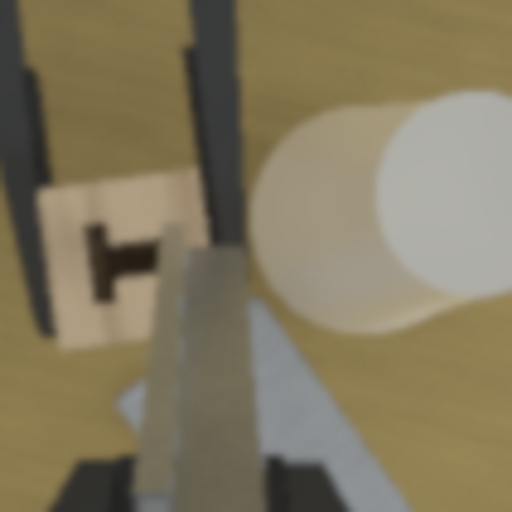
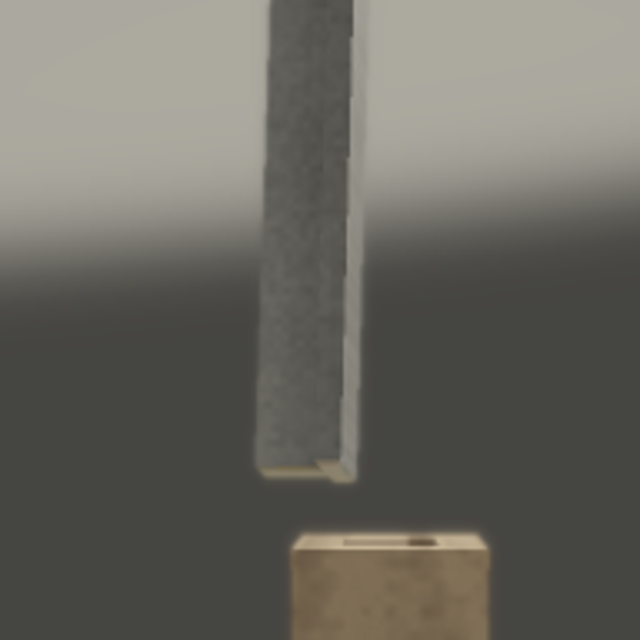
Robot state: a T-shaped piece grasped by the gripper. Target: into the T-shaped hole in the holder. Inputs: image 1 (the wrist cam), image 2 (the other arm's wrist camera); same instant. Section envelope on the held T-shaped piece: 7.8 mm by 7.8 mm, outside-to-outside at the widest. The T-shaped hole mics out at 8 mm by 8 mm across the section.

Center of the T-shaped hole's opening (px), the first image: (128, 259)
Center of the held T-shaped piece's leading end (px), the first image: (203, 262)
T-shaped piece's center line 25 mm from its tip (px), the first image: (202, 325)
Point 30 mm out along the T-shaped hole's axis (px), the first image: (112, 252)
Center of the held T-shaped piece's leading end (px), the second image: (303, 474)
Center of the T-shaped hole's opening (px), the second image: (389, 542)
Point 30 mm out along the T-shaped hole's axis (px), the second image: (389, 171)
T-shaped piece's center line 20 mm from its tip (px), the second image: (310, 243)
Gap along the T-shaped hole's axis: 6 mm
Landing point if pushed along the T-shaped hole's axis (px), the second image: (304, 540)
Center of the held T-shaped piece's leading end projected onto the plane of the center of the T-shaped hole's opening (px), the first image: (203, 263)

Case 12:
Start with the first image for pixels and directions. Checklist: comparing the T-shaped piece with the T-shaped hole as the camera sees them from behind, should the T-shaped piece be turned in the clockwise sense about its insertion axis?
No

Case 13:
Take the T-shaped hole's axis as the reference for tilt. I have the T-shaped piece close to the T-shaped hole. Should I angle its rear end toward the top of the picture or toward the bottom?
Top

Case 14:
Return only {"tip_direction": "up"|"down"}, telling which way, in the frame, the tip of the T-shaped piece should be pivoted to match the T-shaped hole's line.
{"tip_direction": "down"}

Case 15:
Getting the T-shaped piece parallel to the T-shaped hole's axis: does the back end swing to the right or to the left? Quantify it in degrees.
0 degrees
